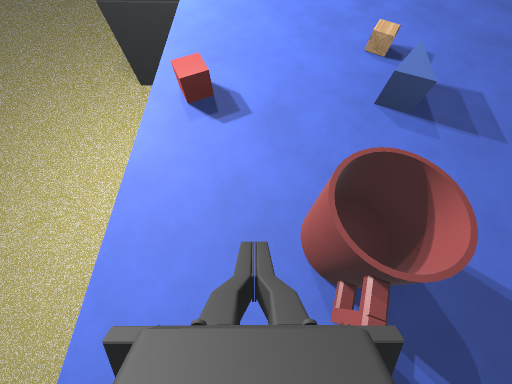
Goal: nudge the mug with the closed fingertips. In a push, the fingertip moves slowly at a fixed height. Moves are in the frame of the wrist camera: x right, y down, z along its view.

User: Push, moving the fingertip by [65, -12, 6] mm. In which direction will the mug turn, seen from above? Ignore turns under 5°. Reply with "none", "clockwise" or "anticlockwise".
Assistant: none
